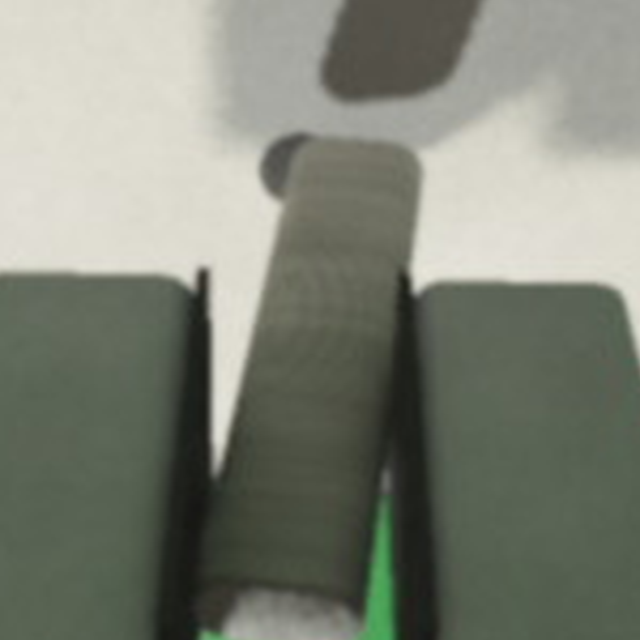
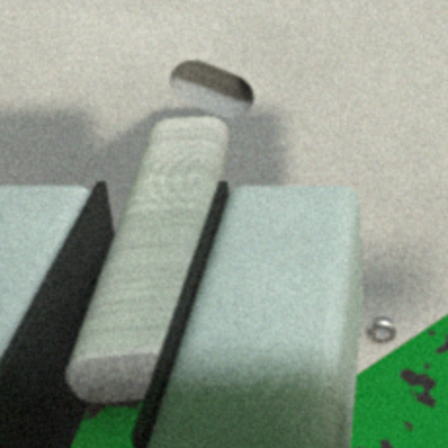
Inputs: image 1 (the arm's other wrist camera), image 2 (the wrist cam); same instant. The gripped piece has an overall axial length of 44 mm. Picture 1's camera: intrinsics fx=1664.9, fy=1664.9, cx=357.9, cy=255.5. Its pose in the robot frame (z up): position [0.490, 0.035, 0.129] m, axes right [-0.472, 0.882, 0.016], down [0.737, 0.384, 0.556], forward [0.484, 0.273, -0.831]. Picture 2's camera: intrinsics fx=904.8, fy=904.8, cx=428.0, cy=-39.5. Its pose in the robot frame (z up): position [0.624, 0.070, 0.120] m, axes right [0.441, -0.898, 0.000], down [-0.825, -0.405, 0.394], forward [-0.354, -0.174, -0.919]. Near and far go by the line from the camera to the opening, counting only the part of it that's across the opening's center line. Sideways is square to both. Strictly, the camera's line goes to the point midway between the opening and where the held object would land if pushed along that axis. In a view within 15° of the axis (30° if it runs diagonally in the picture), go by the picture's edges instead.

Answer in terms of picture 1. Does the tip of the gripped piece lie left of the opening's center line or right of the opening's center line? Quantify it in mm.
2 mm right

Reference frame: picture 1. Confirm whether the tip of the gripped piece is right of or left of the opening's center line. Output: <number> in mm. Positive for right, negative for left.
2

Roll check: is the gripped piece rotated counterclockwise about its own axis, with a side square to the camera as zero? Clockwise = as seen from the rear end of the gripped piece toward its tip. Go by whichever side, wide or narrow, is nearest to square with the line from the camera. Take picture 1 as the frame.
Yes

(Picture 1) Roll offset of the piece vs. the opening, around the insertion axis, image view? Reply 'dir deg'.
ccw 26

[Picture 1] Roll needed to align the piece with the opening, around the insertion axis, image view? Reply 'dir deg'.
cw 26

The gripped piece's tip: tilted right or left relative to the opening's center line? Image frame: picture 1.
Right

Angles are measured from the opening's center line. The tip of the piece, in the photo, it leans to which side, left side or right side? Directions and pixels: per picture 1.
right

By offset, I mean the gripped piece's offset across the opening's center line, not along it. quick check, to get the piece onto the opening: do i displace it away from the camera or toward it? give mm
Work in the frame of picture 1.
away from the camera, 4 mm

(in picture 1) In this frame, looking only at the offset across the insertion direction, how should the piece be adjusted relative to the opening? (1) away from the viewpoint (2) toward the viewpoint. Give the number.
1

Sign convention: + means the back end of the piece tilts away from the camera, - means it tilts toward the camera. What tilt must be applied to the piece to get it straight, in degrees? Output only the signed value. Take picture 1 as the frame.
-5

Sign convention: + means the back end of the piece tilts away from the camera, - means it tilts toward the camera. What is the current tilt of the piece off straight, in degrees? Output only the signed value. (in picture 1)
+5
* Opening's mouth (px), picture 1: [327, 182]
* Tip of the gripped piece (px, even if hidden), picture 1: [358, 166]
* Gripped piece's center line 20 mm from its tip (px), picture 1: [326, 337]
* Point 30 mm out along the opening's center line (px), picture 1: [327, 416]
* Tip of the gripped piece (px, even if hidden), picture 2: [190, 135]
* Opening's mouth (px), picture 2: [212, 89]
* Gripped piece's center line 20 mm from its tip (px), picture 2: [167, 220]
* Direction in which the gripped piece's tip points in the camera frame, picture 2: [-0.12, -0.30, 0.95]
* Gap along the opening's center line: 5 mm
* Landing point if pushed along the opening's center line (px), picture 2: [198, 116]
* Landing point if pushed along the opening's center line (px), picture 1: [357, 137]

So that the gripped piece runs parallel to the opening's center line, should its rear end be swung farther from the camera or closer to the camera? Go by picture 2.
Farther

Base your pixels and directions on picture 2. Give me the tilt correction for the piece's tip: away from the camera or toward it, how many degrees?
Toward the camera, 8°
